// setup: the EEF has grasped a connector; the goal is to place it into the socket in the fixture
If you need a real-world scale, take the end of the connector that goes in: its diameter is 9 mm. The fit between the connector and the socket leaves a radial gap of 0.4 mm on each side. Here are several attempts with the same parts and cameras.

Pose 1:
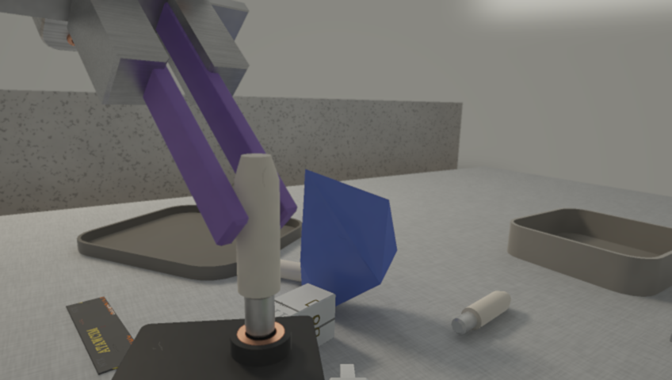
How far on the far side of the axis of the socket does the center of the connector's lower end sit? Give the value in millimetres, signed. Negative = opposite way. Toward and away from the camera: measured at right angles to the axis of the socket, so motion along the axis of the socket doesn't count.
0
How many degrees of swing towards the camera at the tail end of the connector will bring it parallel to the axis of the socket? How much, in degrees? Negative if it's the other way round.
0

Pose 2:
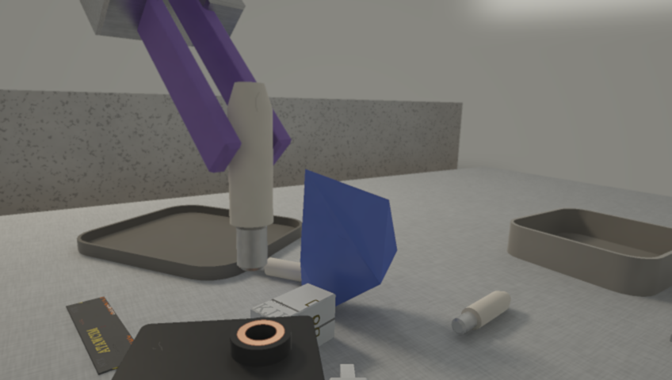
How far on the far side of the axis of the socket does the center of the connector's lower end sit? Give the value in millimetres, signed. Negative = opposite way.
3
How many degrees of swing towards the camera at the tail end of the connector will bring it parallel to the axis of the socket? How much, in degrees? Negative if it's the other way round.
3

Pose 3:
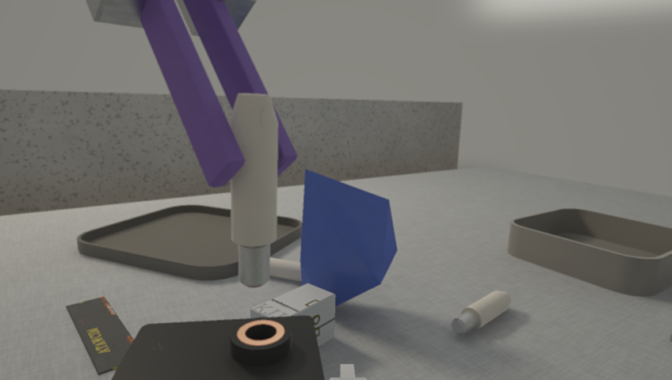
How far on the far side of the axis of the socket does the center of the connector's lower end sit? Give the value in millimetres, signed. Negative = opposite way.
-1
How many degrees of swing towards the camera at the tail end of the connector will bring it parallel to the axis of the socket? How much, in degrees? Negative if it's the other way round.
-3

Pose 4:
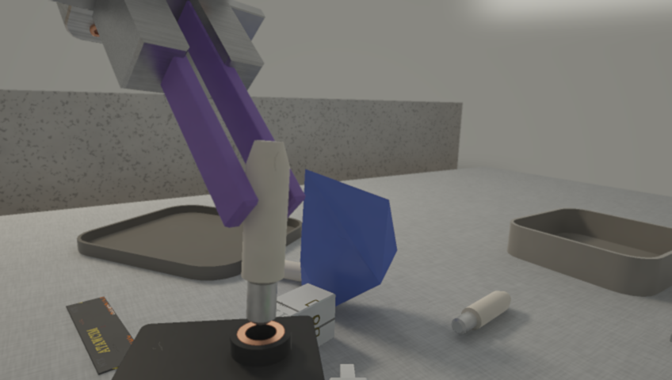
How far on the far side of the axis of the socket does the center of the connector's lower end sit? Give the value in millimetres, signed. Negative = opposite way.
0
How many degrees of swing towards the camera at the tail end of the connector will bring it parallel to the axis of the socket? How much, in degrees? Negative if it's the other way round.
4

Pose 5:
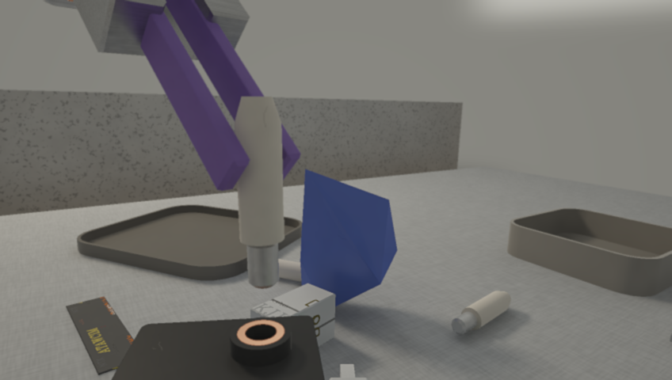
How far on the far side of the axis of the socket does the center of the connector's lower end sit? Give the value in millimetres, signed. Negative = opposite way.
-1
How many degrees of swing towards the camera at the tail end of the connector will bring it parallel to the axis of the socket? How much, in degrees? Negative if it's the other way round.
0

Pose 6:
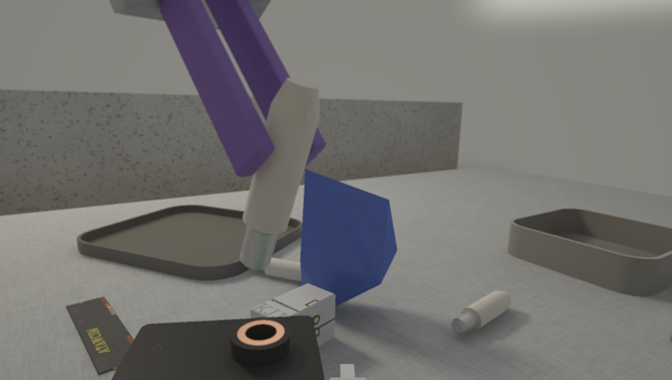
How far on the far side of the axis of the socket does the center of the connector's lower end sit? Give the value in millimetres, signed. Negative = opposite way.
0
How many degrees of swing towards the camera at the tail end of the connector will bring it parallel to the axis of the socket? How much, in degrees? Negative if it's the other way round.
-13

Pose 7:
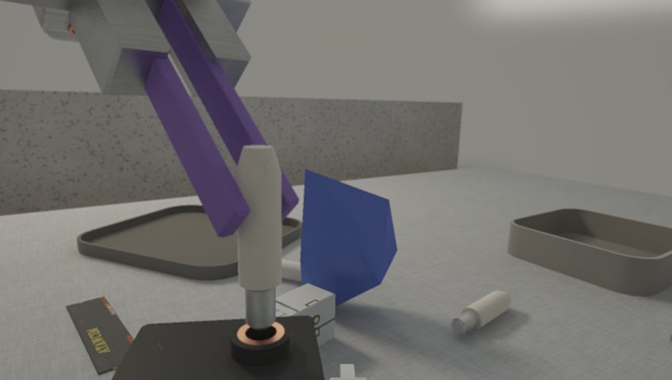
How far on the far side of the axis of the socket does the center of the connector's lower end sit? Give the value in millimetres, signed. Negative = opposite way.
0
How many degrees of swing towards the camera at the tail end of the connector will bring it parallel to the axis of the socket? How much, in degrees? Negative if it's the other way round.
0

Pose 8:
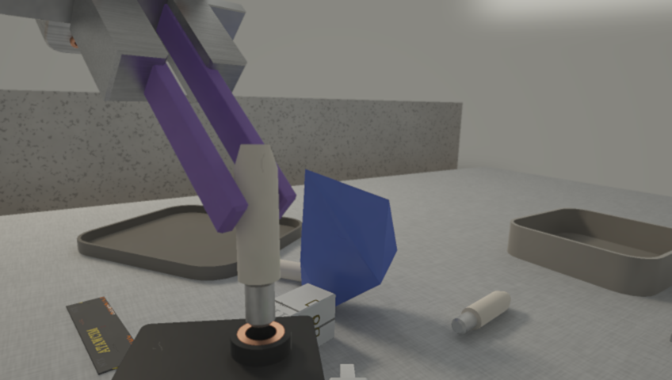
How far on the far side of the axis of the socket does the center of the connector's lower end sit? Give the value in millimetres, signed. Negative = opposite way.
0
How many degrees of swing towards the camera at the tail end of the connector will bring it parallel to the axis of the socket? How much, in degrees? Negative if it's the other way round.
6
